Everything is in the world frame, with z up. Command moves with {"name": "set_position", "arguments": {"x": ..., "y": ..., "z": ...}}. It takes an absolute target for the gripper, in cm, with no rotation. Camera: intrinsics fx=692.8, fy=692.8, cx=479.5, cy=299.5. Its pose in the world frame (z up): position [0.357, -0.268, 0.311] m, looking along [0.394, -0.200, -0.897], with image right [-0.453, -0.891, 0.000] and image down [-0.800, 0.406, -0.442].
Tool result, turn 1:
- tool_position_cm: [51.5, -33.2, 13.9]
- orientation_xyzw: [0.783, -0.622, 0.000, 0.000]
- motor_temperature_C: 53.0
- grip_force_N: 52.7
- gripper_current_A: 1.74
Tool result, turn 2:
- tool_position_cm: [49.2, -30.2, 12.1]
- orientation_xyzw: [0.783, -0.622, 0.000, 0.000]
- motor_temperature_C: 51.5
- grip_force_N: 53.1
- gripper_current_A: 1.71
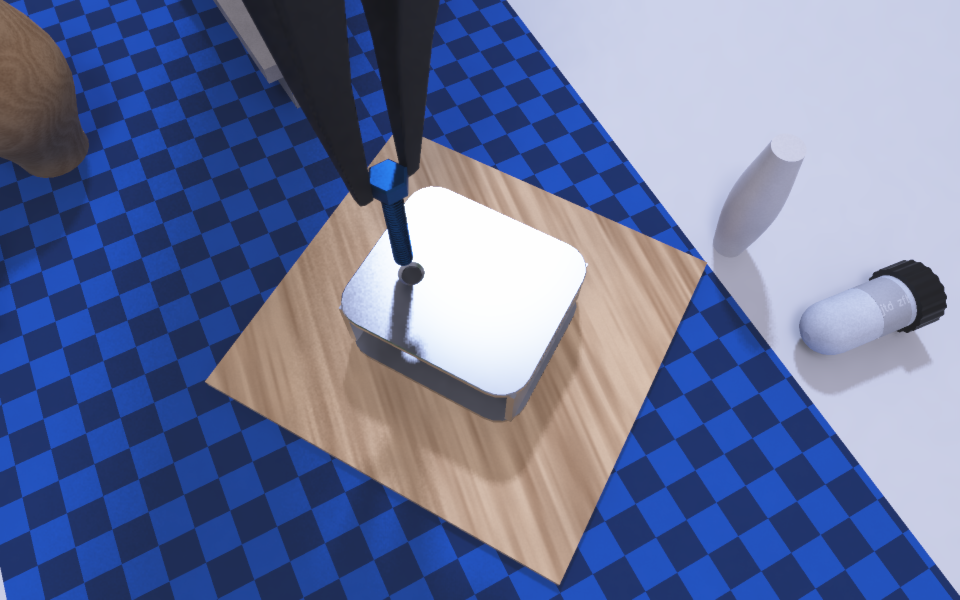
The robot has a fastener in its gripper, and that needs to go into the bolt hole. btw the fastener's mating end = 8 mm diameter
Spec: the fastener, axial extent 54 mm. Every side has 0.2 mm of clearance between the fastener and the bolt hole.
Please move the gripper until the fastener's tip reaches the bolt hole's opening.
{"name": "set_position", "arguments": {"x": 49.0, "y": -30.3, "z": 11.1}}

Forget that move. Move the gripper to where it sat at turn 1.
{"name": "set_position", "arguments": {"x": 51.5, "y": -33.2, "z": 13.9}}

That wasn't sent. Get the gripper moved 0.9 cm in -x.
{"name": "set_position", "arguments": {"x": 48.3, "y": -30.2, "z": 12.1}}

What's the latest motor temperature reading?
51.5 C
